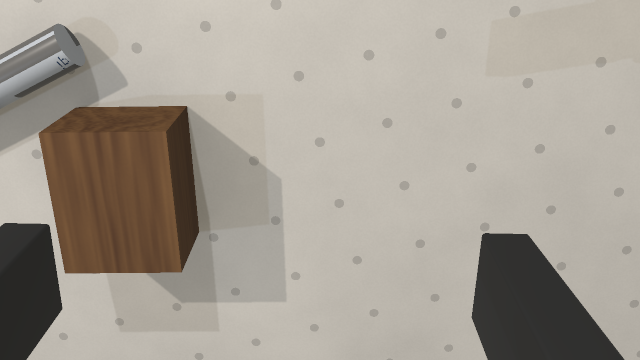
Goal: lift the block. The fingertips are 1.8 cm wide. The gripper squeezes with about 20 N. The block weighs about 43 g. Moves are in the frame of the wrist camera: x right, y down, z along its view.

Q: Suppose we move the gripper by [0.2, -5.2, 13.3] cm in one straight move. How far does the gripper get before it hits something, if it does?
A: About 9.4 cm
